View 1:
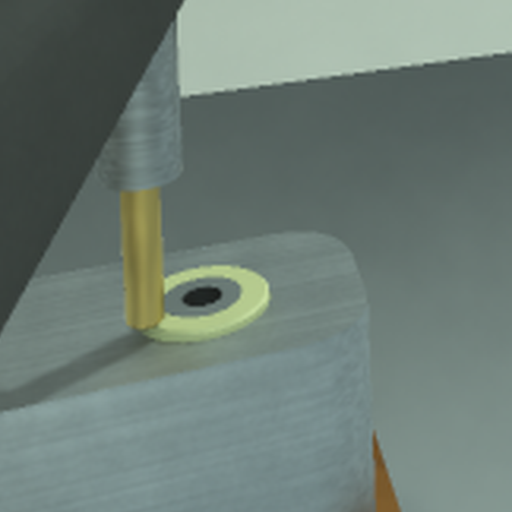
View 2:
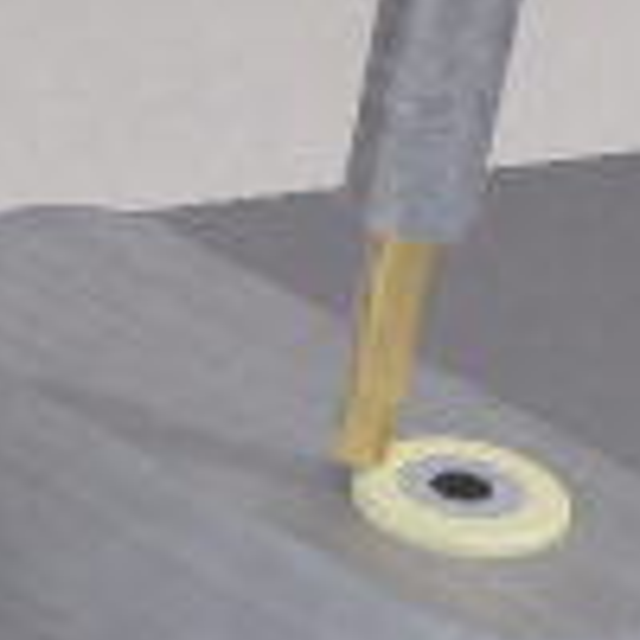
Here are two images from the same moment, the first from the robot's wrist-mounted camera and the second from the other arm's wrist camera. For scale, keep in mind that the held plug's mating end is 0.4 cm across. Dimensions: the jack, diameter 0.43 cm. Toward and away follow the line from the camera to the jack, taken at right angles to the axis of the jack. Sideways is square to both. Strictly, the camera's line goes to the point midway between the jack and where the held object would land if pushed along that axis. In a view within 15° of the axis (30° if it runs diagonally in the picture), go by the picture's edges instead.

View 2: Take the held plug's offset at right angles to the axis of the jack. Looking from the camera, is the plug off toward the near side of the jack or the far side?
Far side

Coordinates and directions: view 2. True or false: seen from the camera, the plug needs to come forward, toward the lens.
True

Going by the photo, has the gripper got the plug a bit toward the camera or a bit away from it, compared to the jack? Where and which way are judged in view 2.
A bit away from the camera, 0.8 mm.

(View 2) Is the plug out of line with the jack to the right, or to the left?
left

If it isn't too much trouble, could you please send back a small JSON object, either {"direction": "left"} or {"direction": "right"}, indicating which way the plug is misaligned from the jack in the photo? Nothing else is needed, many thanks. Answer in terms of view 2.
{"direction": "left"}

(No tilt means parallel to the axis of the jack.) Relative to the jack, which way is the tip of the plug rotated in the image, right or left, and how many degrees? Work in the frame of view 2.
Left, 3 degrees

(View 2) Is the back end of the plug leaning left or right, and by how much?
Right, 3°
